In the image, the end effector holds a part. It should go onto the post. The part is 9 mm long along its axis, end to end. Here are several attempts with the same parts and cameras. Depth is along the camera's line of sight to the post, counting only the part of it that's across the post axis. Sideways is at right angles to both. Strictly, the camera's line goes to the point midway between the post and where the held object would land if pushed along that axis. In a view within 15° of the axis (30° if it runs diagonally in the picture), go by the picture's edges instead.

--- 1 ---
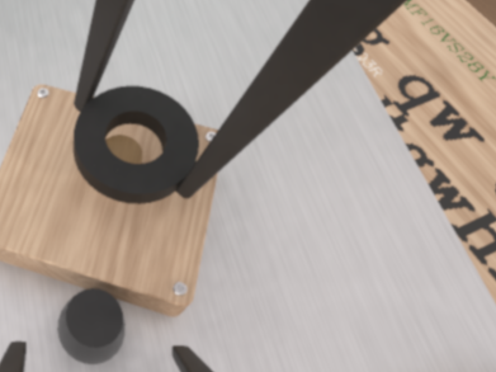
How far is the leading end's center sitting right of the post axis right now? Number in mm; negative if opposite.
+4
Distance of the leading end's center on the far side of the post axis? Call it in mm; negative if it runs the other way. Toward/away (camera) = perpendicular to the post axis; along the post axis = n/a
+3
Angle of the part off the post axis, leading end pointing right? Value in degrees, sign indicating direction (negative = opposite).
0
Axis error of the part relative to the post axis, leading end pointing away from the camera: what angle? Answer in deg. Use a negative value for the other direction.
0
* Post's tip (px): [120, 153]
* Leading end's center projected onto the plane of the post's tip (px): [132, 149]
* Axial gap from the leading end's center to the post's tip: 0 mm

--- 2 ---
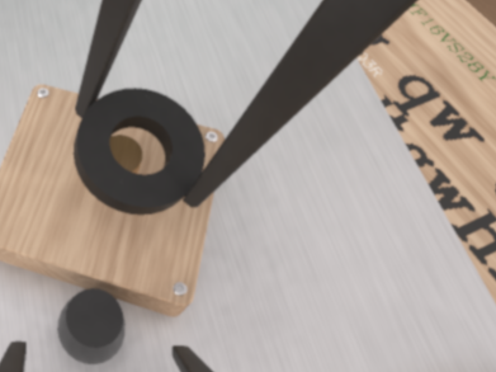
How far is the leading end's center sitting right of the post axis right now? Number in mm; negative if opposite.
+5
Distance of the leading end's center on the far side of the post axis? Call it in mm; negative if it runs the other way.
-3
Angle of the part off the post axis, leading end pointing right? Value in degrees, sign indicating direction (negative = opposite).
-7
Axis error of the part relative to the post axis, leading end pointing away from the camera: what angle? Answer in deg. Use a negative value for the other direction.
+3
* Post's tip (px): [120, 153]
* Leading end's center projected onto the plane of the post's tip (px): [132, 162]
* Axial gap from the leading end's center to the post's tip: 6 mm

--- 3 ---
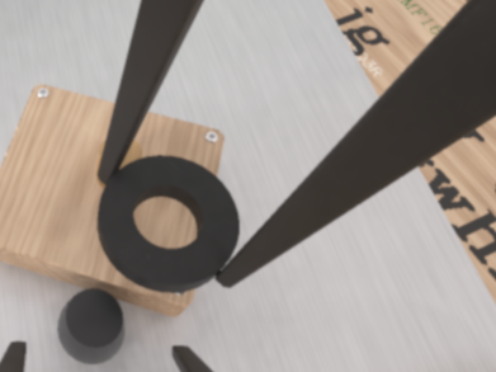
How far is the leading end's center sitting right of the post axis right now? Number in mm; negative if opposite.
+22
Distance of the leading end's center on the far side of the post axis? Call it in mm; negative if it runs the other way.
-24
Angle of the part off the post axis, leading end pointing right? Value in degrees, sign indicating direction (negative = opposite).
+2
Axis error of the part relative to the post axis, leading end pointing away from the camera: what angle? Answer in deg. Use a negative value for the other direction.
-1
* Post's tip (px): [120, 153]
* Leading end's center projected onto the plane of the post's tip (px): [161, 231]
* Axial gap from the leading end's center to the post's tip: 5 mm

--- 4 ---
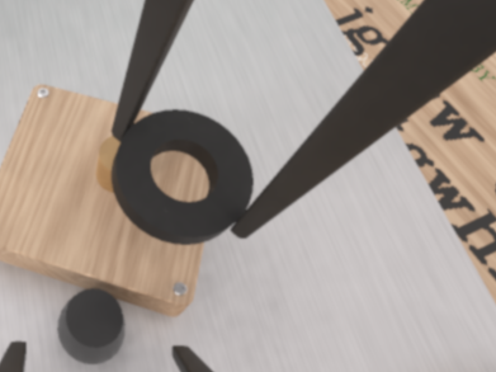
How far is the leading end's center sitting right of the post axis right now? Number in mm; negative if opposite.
+21
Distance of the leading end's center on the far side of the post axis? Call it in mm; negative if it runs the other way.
-9
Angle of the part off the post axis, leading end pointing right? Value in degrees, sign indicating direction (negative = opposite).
-5
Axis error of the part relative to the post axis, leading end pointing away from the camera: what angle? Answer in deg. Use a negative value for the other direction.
+2
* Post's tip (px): [120, 153]
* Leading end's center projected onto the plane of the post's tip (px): [170, 193]
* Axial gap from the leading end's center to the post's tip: 11 mm

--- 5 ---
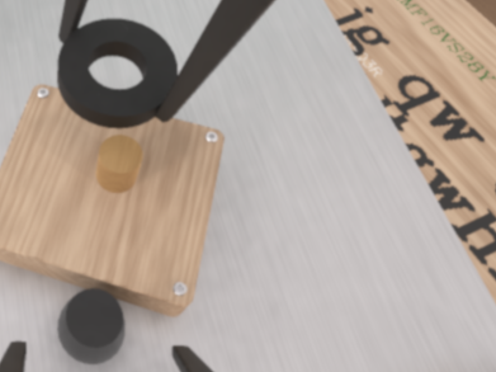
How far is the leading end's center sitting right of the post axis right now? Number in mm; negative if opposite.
-8
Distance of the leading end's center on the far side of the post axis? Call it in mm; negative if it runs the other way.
+28
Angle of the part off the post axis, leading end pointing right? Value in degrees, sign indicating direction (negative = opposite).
-2
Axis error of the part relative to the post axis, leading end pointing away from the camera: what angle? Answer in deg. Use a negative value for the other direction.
+1
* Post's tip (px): [120, 153]
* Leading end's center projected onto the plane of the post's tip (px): [112, 89]
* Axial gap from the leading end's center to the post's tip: 7 mm

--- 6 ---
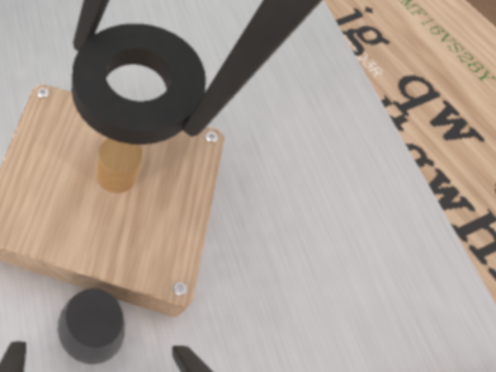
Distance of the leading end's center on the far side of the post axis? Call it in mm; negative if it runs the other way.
+15
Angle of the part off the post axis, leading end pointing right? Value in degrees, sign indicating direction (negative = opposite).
0
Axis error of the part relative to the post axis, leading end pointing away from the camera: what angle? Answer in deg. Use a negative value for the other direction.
0
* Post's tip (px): [120, 153]
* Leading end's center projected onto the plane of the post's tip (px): [127, 121]
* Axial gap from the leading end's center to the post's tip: 21 mm

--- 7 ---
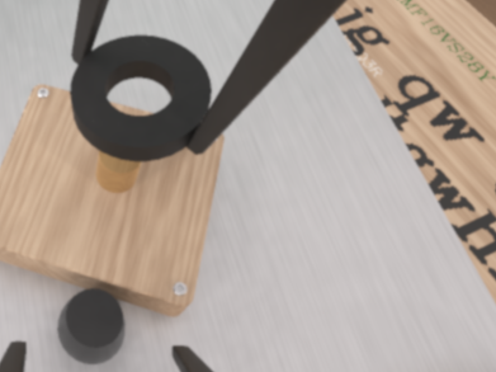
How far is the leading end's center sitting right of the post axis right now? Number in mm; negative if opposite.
+2
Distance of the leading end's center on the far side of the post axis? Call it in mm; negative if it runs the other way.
+6
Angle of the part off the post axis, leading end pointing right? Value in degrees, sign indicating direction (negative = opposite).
+6
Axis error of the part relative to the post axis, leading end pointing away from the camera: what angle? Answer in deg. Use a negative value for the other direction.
0
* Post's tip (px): [120, 153]
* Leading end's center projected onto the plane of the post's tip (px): [129, 141]
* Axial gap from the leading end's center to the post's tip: 25 mm

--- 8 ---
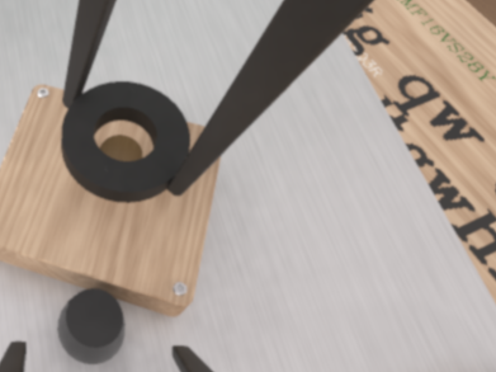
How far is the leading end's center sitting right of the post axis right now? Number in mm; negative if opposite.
0
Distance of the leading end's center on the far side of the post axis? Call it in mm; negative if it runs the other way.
0
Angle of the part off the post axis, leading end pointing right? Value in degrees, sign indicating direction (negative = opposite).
0
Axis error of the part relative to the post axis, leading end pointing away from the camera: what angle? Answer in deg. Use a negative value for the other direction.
0
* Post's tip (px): [120, 153]
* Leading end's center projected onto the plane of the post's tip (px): [120, 153]
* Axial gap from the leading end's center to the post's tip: 6 mm
